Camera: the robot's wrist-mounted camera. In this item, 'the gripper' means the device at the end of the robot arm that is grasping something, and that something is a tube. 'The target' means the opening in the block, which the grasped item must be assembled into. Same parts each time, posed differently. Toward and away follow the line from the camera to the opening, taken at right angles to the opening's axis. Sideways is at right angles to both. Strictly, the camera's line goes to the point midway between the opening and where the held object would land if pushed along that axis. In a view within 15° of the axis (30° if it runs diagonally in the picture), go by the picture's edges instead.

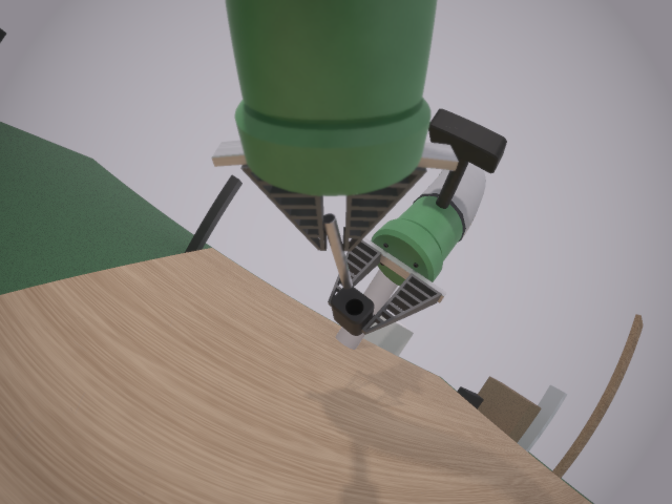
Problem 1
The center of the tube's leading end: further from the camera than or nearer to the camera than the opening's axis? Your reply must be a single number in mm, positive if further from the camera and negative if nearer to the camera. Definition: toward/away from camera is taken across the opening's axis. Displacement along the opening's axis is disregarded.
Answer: 15
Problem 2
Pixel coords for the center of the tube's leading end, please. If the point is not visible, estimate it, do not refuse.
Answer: (347, 285)
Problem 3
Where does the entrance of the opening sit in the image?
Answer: (354, 307)
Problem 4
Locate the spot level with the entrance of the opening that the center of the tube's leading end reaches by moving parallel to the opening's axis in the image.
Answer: (348, 290)
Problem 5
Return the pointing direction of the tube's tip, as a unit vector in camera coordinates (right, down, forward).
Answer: [0.17, 0.57, 0.80]

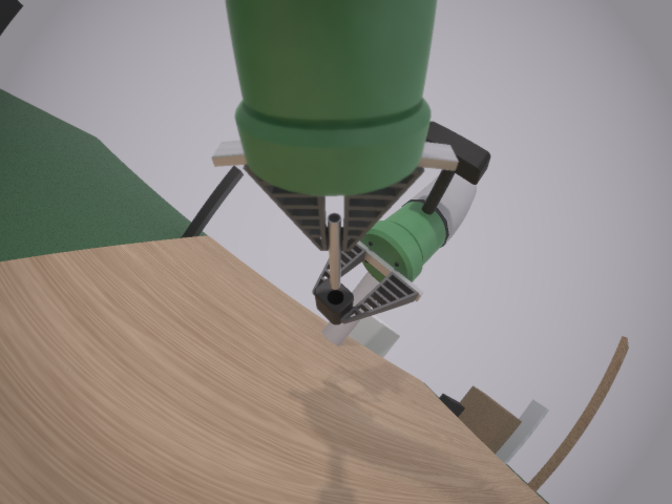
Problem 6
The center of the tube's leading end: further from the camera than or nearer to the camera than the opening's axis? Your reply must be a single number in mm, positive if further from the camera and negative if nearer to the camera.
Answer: 0
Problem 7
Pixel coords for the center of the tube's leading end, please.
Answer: (335, 285)
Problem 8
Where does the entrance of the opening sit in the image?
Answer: (335, 297)
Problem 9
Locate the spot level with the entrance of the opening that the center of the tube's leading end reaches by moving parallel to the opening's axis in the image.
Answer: (335, 297)
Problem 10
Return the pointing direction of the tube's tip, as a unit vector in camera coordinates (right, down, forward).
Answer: [0.01, 0.58, 0.82]

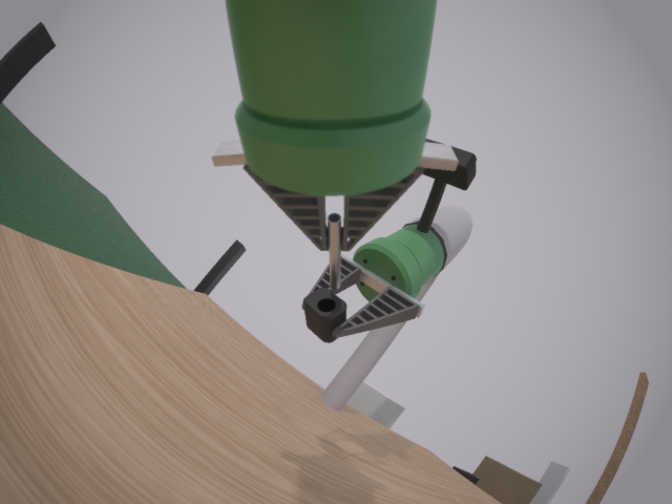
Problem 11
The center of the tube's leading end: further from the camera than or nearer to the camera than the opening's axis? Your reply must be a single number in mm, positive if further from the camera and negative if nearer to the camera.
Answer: 13
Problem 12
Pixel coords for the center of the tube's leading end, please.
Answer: (335, 285)
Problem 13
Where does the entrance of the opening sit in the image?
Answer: (326, 305)
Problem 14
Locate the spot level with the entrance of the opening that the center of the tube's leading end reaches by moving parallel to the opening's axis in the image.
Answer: (335, 292)
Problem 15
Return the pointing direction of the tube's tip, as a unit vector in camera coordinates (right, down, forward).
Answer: [0.01, 0.58, 0.82]

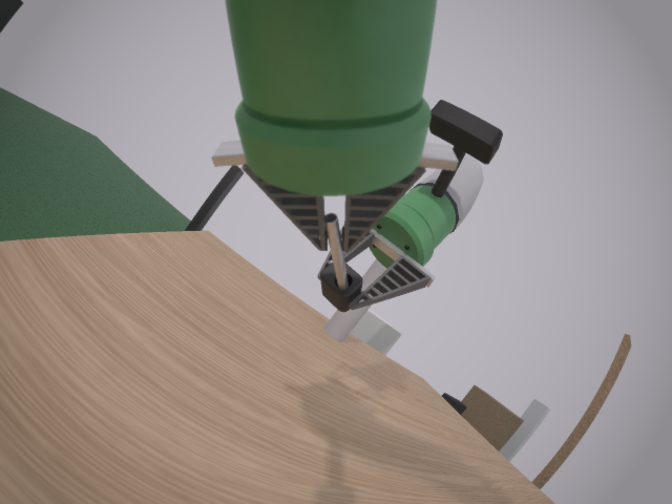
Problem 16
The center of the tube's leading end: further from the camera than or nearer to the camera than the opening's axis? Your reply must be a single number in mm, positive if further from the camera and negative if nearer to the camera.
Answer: -5
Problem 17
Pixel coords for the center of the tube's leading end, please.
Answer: (343, 285)
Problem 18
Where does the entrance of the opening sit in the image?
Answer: (343, 280)
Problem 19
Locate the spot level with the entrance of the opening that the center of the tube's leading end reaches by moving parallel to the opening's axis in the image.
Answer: (343, 285)
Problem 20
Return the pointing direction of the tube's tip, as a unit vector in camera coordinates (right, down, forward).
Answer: [0.11, 0.58, 0.81]

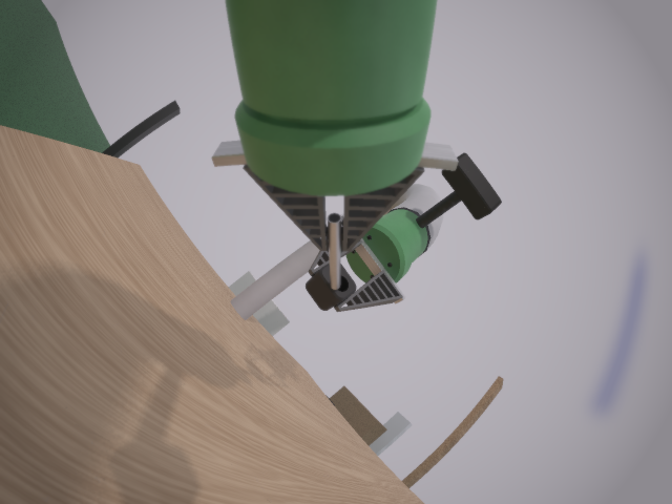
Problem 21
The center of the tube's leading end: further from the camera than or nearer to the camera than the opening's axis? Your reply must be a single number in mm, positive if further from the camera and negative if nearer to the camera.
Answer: -8
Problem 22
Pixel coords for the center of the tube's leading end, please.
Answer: (335, 285)
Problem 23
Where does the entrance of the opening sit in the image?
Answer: (341, 283)
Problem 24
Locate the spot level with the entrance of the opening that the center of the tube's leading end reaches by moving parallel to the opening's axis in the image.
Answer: (333, 286)
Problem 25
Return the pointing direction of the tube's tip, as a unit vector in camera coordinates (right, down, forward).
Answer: [0.01, 0.58, 0.82]
